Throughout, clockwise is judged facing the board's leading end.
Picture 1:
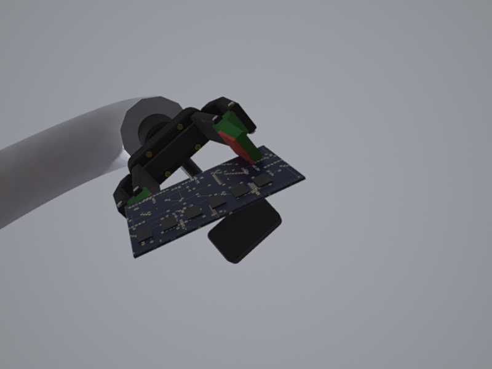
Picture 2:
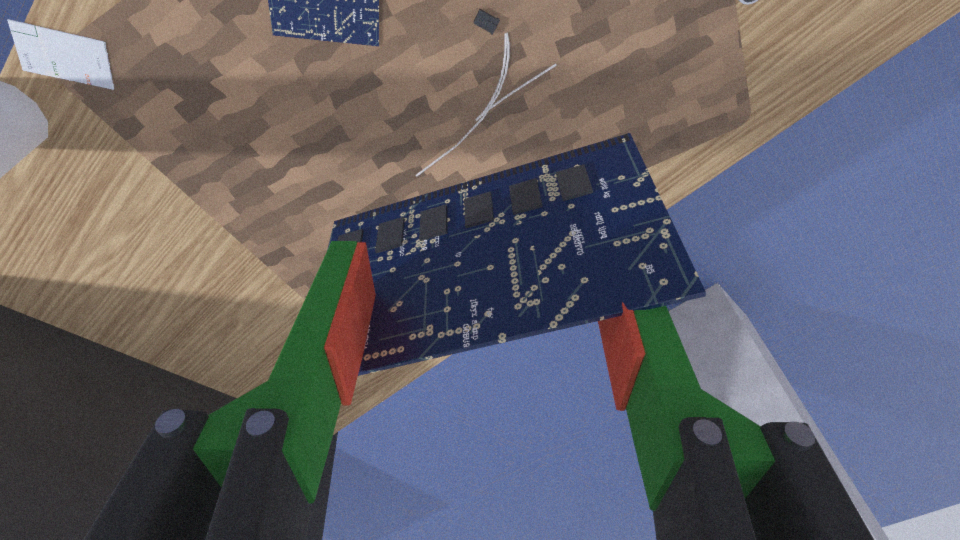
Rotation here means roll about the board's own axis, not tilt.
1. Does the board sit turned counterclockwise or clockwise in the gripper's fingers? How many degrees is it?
Clockwise, 18 degrees
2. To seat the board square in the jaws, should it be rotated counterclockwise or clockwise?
Counterclockwise
